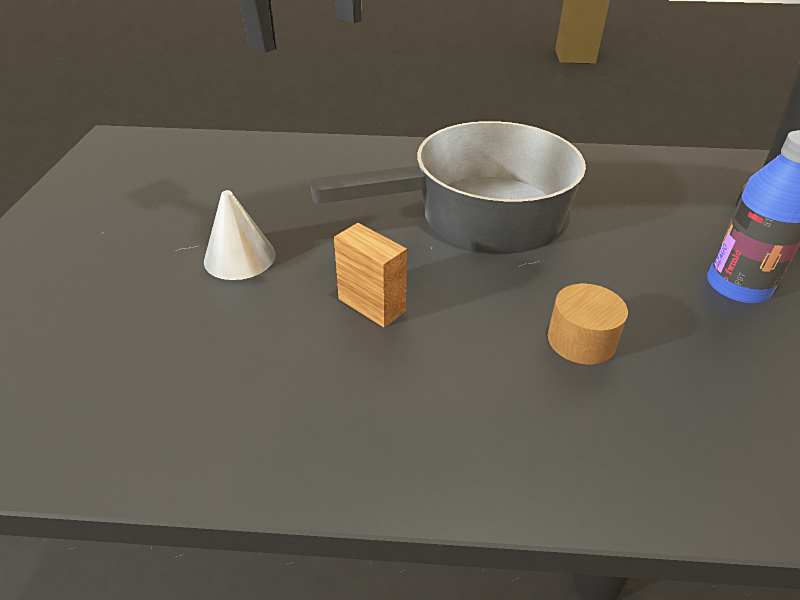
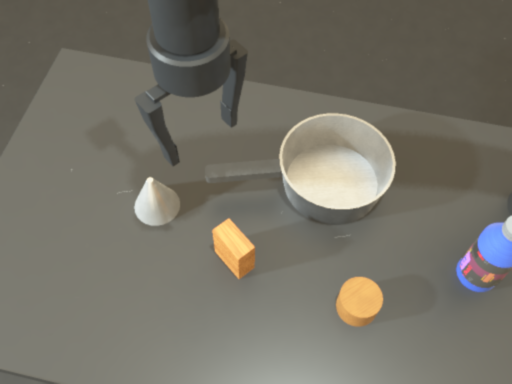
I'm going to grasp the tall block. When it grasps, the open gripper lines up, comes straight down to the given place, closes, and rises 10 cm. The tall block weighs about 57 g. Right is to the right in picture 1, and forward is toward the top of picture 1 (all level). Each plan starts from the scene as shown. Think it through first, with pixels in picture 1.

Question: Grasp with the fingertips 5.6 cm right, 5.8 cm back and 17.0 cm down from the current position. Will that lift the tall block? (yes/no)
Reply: Open fingertips: (359, 302) and (418, 260)
Their height above the table: 3.9 cm
Way in: clear.
The fingers overlap it by 2.7 cm from their tips.
Width at the pads: 2.7 cm
Once gripped, the pads press on it head-on.
Weight: about 57 g
Center of mass: (371, 275), 2.2 cm horizontally from the middle of where it's gripped
The pads can hold that.
Answer: yes

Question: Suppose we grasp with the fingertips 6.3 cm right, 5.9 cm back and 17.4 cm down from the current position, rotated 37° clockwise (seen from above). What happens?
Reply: Open fingertips: (354, 290) and (441, 278)
Their height above the table: 3.5 cm
Way in: clear.
The fingers overlap it by 3.0 cm from their tips.
They meet a corner or a slope.
That's too steep for friction to hold.
Answer: It slips out as the fingers close.
